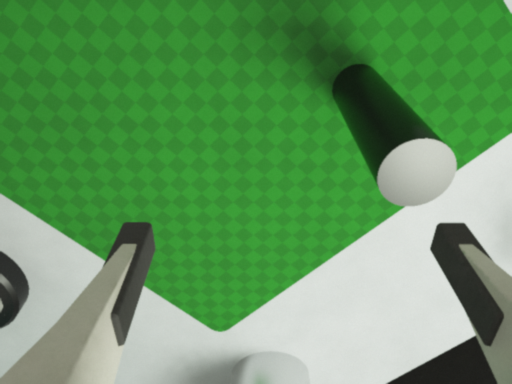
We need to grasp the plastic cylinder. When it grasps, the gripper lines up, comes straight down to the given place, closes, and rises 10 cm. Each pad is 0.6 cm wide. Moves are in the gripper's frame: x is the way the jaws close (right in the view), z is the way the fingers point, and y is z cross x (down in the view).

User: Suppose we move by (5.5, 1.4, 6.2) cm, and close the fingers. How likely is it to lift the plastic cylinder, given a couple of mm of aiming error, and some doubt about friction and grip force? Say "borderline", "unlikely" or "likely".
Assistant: borderline
